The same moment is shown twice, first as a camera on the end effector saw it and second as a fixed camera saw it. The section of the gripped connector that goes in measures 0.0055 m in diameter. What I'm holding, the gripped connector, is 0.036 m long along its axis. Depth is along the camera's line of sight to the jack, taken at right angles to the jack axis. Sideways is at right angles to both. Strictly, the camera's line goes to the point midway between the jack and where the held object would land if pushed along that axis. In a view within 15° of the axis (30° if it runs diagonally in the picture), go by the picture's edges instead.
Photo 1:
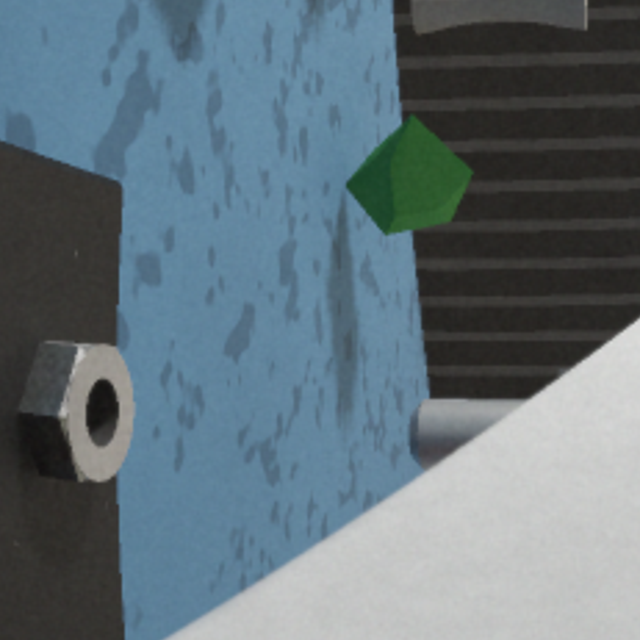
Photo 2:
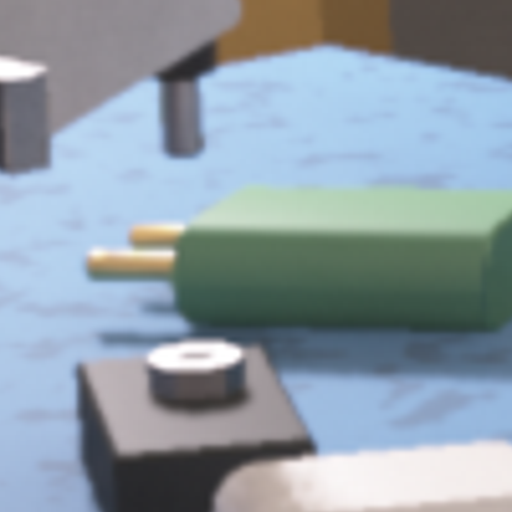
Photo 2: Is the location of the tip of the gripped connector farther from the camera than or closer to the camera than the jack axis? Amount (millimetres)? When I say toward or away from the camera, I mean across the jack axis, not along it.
0.0 mm

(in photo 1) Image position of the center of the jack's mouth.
[102, 412]

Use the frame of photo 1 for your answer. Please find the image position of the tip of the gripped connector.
[414, 434]

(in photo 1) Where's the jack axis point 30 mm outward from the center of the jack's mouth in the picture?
[461, 435]

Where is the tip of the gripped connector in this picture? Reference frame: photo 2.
[183, 156]

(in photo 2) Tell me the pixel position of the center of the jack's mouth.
[195, 356]

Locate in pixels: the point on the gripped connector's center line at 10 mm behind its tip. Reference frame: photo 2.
[178, 80]

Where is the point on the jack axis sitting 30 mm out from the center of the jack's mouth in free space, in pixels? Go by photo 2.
[182, 129]

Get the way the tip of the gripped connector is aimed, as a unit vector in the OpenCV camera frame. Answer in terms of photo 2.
[0.05, 0.98, 0.19]

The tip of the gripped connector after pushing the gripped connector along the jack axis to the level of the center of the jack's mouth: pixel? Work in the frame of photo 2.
[194, 356]

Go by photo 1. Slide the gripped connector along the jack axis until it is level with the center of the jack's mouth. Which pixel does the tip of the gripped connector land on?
[101, 412]
